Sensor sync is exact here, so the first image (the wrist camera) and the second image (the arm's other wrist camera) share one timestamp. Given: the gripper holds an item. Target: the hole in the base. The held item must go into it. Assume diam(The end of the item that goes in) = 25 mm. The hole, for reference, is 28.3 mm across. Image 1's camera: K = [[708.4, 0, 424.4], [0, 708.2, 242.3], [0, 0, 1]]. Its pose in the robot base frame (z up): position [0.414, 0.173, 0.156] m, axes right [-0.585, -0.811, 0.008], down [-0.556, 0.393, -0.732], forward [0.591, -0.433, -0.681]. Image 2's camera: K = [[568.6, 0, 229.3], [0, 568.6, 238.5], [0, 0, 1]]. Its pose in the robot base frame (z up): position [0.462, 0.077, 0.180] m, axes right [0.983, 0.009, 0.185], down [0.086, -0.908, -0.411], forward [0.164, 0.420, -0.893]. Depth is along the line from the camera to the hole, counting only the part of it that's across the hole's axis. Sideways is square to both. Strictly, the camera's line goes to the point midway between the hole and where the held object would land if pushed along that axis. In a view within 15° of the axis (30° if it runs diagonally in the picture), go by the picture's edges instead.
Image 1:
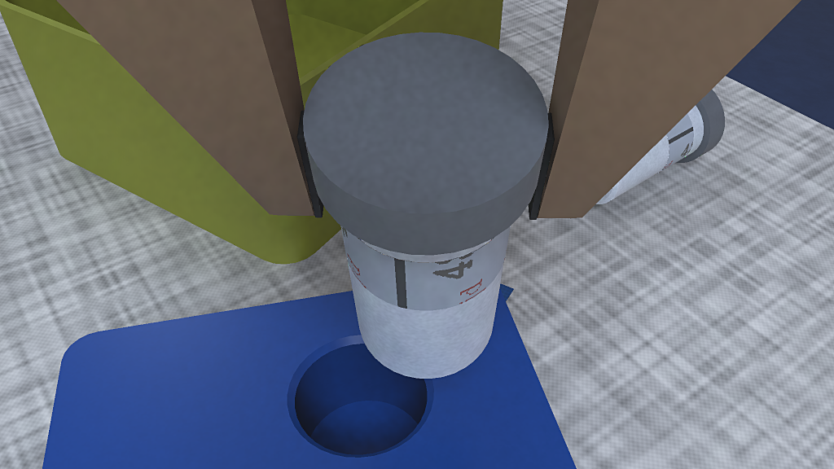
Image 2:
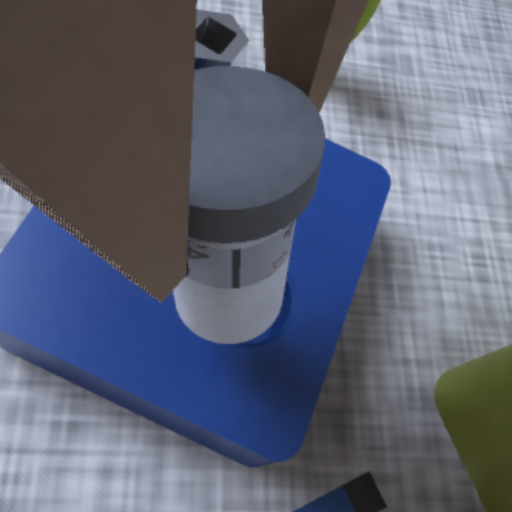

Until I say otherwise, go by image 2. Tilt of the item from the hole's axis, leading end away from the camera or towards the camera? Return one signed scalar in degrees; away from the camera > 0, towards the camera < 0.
-2
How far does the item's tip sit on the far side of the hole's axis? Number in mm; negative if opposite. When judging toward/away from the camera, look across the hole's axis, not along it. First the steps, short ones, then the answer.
Image 2: leading end at [228, 295], hole at [244, 293]
Image 1: leading end at [426, 317], hole at [360, 391]
Let g be the gap along the axis, d the offset away from image 2's camera, and s the offset to the right in image 2
s ≈ -3.2 mm
In image 2 it looks -2.4 mm out along the axis: 0.39 g + 0.92 d + 0.02 s = -2.4
In image 1 it looks 12.1 mm out along the axis: 0.58 g + 0.02 d + 0.81 s = 12.1
Solving: g = 25.8 mm, d = -13.5 mm
=> -13.5
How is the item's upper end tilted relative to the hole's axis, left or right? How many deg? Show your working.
Leading end at [228, 295]
50 mm back along its center line: [227, 149]
If it were straight, that would be at [287, 191]
The difference has a component of 74.6 px left
At about 6.34 px/mm, that's 74.6 / 6.34 = 11.8 mm
Its upper end leans asin(11.8 / 50) = 14° that way, so its leading end points right
=> Left, 14°
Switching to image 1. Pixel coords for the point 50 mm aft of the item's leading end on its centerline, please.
[425, 137]
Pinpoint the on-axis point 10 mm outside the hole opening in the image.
[358, 362]
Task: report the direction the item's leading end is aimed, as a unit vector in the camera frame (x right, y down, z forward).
[0.00, 0.55, 0.84]
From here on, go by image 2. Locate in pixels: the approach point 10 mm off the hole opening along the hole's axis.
[252, 281]
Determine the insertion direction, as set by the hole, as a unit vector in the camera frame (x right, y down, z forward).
[-0.19, 0.41, 0.89]
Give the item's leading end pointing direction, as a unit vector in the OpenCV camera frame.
[0.00, 0.55, 0.84]
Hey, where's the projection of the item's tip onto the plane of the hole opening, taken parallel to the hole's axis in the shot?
[211, 325]
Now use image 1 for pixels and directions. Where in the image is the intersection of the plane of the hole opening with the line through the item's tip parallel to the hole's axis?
[424, 398]
